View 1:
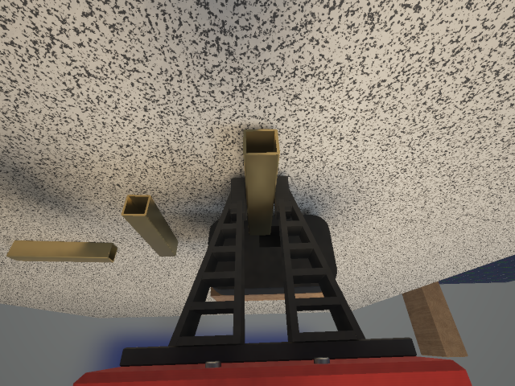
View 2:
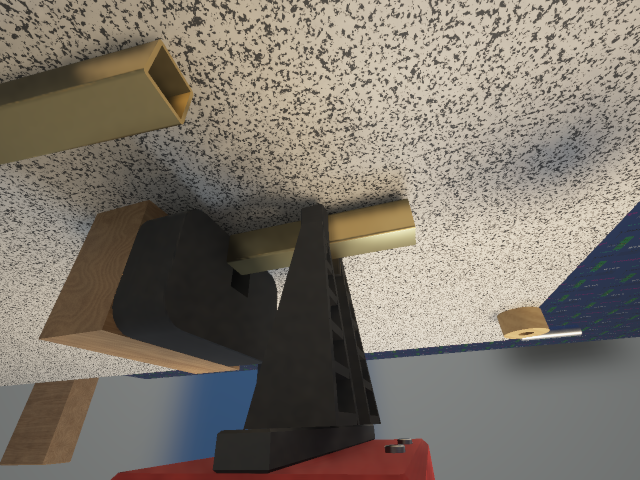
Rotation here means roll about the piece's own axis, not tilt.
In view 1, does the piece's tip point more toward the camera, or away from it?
away
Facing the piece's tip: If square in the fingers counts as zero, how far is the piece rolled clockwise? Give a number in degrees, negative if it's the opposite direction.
0.0
